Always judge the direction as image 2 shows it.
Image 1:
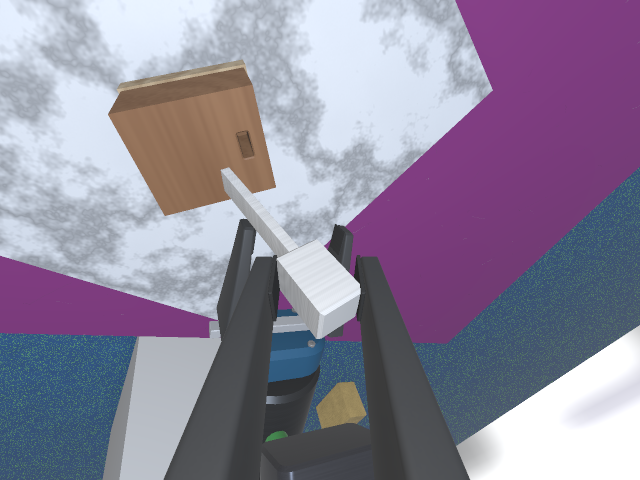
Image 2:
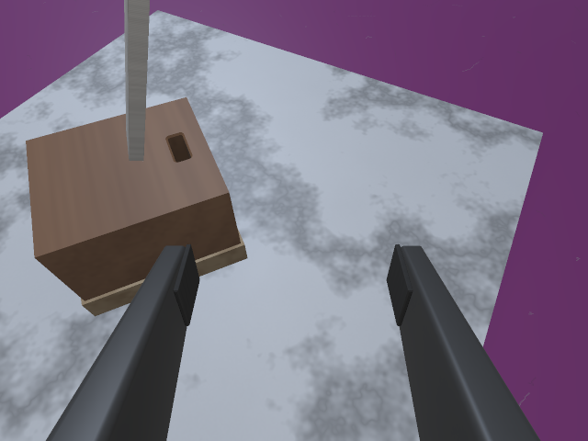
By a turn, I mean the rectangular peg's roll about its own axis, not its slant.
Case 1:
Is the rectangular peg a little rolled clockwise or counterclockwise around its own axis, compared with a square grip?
Clockwise
